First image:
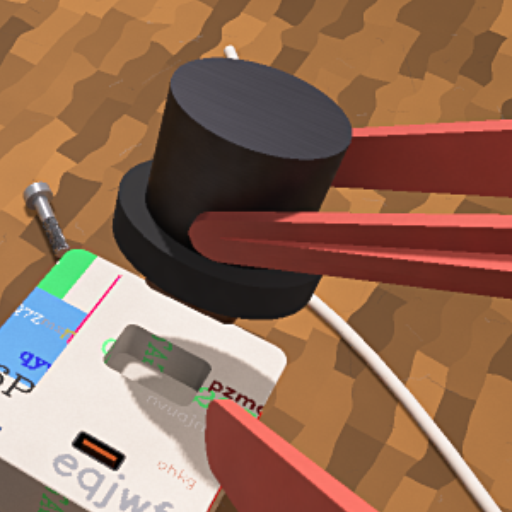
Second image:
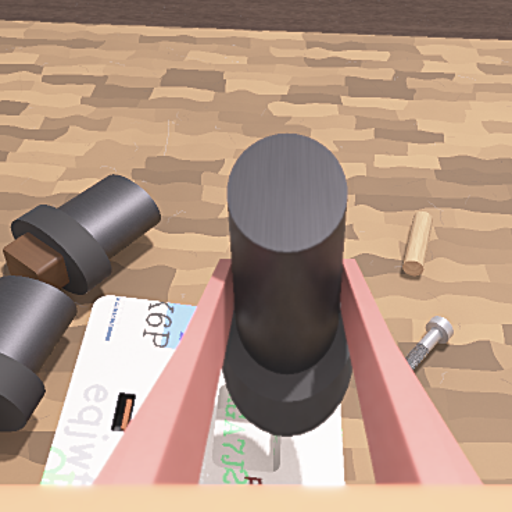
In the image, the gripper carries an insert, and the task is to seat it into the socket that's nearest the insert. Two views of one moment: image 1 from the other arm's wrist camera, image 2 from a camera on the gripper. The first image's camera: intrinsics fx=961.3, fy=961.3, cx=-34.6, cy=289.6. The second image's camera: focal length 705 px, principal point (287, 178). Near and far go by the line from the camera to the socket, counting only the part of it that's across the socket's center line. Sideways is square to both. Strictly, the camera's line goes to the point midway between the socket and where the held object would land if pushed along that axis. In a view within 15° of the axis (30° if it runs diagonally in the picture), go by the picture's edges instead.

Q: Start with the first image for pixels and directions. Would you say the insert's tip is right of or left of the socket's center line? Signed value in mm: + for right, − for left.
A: 2.9
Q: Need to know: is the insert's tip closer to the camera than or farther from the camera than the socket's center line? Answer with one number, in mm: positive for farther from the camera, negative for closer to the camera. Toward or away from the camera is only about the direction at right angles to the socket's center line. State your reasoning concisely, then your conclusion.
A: The first image: tip at (200, 283), socket at (157, 363)
The second image: tip at (287, 374), socket at (248, 425)
Let g be the gap along the axis, d the offset away from the first image's camera, and s the offset to the right in the first image
s ≈ 2.9 mm
In the first image it looks 24.1 mm out along the axis: 0.67 g + 0.74 d - 0.01 s = 24.1
In the second image it looks 6.7 mm across the axis (right is positive): 0.95 d + 0.32 s = 6.7
Solving: g = 29.3 mm, d = 6.1 mm
=> 6.1
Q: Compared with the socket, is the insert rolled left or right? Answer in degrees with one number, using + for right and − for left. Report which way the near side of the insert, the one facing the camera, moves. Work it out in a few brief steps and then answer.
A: Across its tip, its midline runs from (158, 263) to (242, 304)
Matched to the socket, that would run from (159, 263) to (242, 304)
So it's rolled about 1° right
=> 1
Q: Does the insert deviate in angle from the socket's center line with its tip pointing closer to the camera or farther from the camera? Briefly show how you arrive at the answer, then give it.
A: Tip at (200, 283)
50 mm back along its center line: (243, 154)
If it were straight, that would be at (259, 134)
The difference has a component of 22.1 px closer to the camera
At about 2.56 px/mm, that's 22.1 / 2.56 = 8.6 mm
Its tail end leans asin(8.6 / 50) = 10° that way, so its tip points farther from the camera
=> farther
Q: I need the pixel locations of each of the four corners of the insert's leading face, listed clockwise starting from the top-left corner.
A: (172, 242), (255, 281), (229, 327), (144, 285)
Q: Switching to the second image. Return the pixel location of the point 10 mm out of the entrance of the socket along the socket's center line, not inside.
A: (253, 406)
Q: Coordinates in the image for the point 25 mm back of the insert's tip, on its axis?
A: (287, 312)
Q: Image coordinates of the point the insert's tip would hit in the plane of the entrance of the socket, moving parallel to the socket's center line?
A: (269, 434)
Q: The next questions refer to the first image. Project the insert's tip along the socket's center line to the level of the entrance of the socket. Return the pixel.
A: (172, 352)
